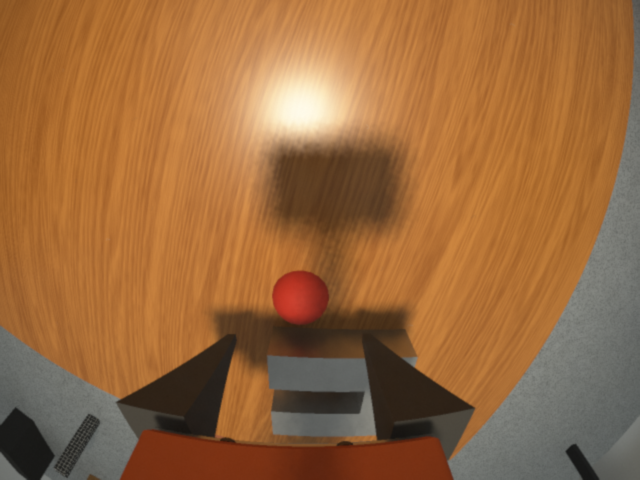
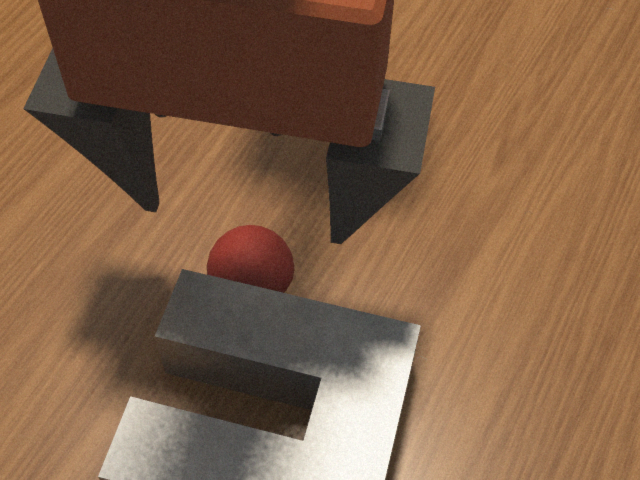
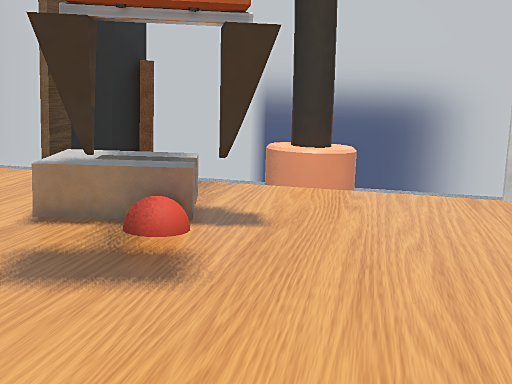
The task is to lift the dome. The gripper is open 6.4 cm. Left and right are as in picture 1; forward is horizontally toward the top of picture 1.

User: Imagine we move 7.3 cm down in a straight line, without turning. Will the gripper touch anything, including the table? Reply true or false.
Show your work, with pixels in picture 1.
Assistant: Path of the gripper's tip: (298, 338) to (303, 277)
Height above the table: 3.8 cm to -3.5 cm
After 3.9 cm, a finger hits the table at (357, 302).
Answer: true
